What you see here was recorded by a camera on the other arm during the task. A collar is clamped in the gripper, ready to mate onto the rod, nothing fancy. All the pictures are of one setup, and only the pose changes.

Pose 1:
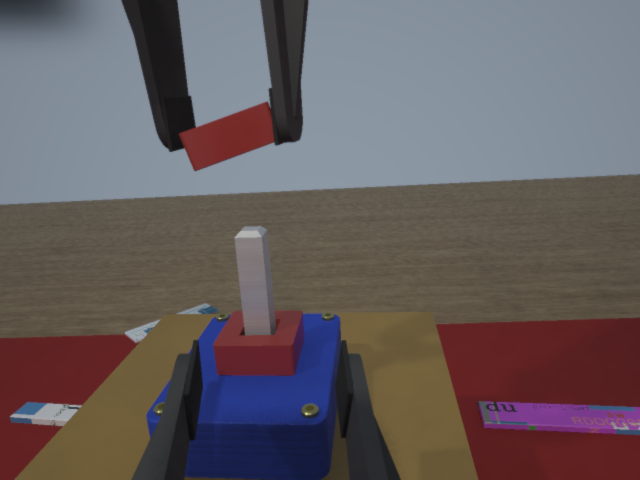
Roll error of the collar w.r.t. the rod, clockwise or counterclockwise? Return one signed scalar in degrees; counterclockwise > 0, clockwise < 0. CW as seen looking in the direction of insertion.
11.8

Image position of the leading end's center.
(240, 153)

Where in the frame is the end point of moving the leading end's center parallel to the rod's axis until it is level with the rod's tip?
(248, 230)

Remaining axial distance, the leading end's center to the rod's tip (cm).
2.8 cm

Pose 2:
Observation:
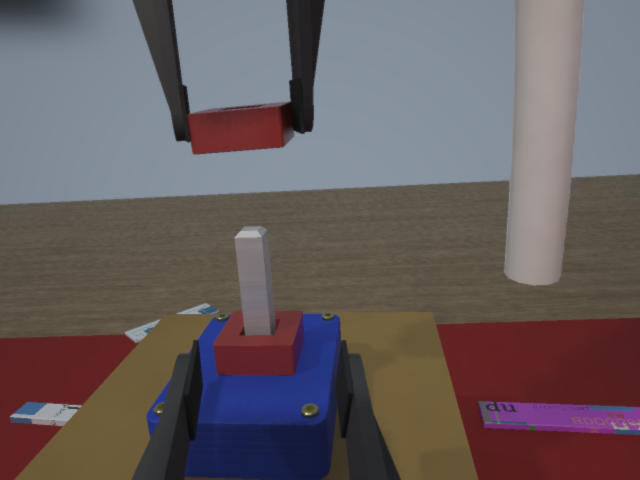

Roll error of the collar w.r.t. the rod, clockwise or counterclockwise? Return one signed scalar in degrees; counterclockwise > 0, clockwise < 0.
1.6

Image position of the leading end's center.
(247, 145)

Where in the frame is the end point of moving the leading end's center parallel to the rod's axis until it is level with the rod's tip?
(255, 231)

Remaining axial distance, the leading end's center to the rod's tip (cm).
3.1 cm

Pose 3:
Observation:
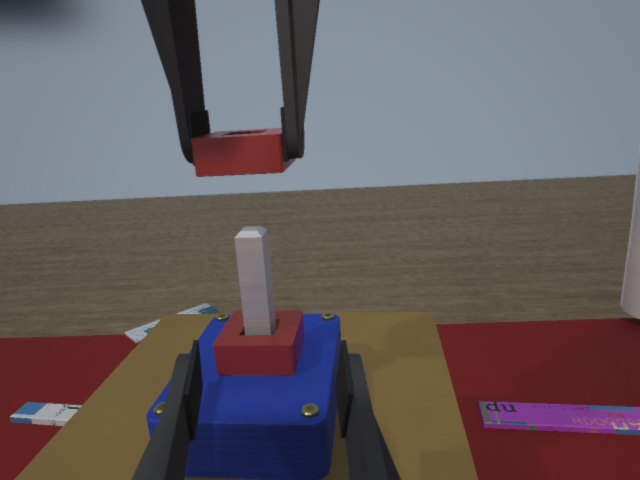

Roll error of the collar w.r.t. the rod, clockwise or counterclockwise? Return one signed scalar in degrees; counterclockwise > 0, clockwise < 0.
0.0

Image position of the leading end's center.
(249, 168)

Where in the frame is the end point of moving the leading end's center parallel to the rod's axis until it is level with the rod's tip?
(255, 227)

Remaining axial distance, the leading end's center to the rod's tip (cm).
2.2 cm

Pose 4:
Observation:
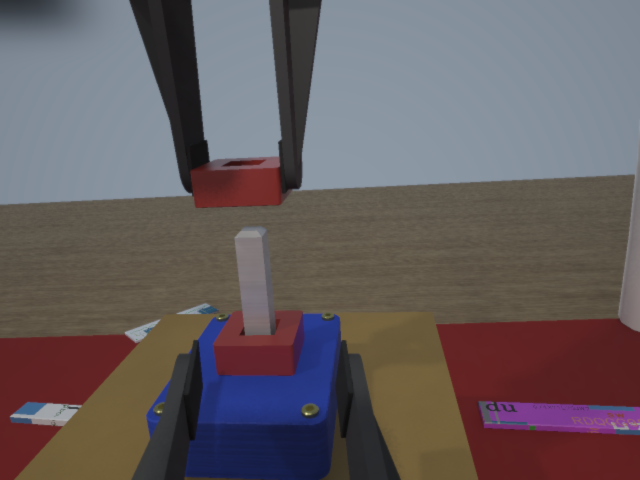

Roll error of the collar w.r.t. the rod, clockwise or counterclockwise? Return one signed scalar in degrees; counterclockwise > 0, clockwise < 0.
0.0

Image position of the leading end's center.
(247, 197)

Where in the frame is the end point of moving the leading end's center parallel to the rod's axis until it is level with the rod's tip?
(250, 228)

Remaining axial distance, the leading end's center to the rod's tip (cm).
1.2 cm

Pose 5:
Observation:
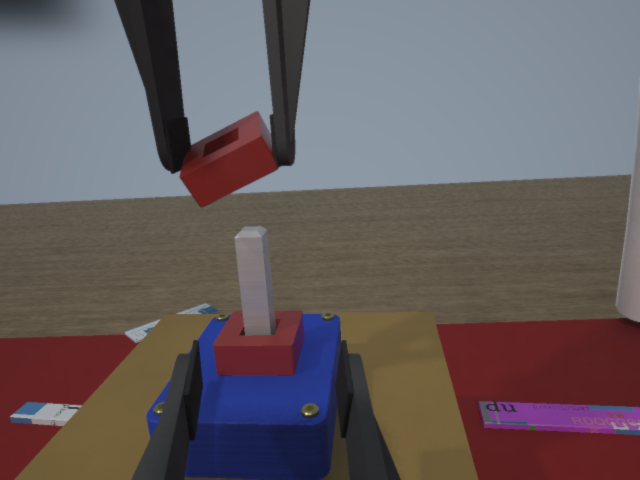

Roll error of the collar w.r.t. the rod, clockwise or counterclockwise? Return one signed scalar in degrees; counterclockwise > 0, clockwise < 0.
10.0

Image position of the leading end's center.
(239, 172)

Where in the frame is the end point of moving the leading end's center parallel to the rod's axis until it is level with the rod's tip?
(245, 229)

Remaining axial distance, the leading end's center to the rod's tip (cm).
2.1 cm
